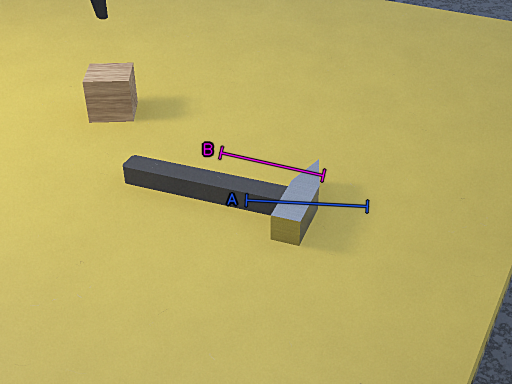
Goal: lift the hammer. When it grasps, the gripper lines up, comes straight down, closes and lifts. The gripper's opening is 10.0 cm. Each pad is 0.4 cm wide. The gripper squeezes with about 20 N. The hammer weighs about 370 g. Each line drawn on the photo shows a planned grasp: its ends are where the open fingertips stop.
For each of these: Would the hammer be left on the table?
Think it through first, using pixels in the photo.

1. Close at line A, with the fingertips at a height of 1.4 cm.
Open fingertips: [246, 200] and [367, 206]
Way in: clear.
The fingers overlap it by 1.1 cm from their tips.
Width at the pads: 2.7 cm
Once gripped, the pads press on it about 20° from head-on.
Weight: about 370 g
Center of mass: [289, 202], 0.3 cm horizontally from the middle of where it's gripped
The pads can hold that.
Answer: No.
